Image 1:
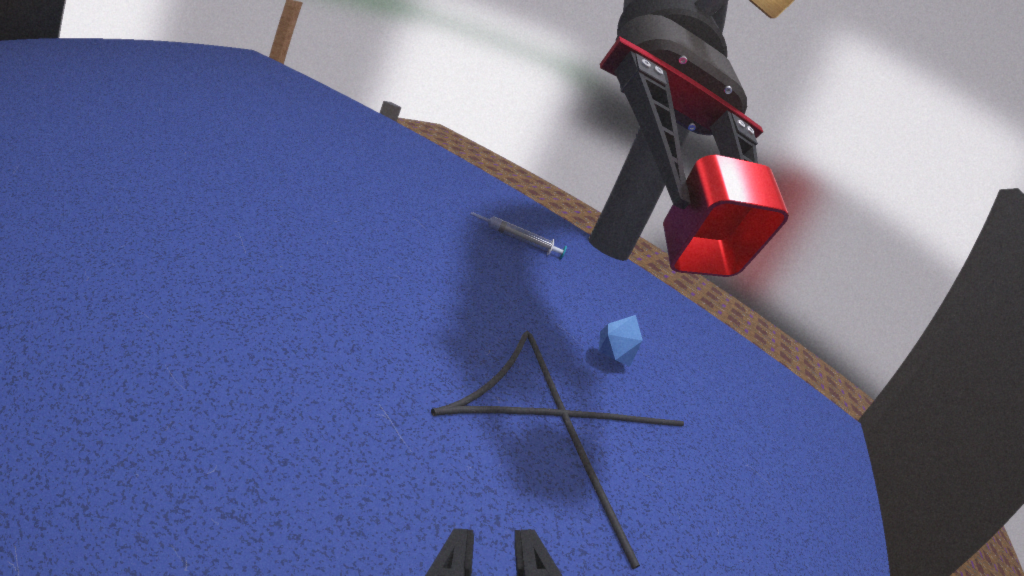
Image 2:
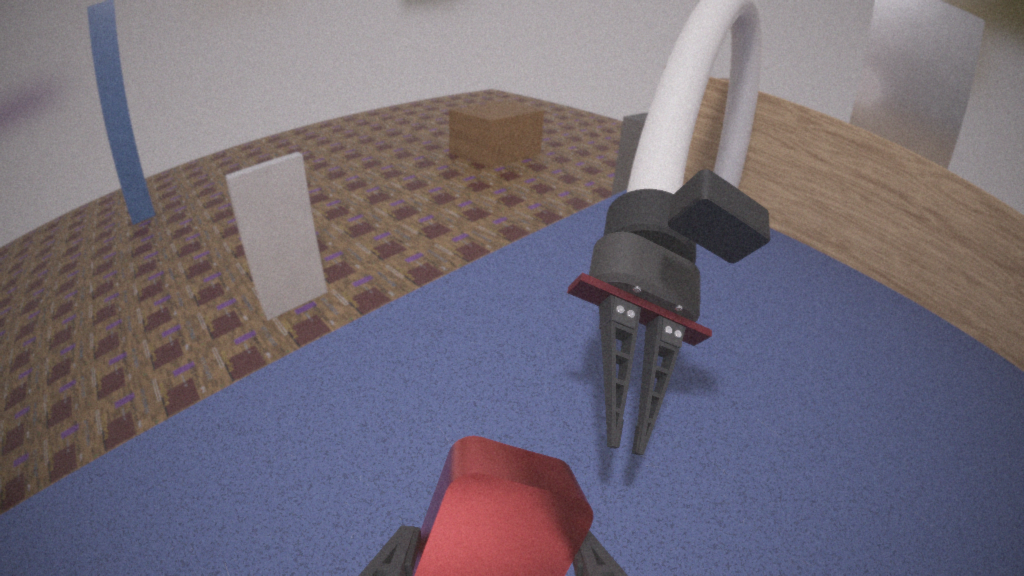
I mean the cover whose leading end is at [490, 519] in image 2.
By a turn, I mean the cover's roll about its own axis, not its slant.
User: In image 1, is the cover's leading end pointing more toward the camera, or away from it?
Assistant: Toward

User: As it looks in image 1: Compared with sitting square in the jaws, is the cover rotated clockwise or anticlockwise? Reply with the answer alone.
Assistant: Anticlockwise
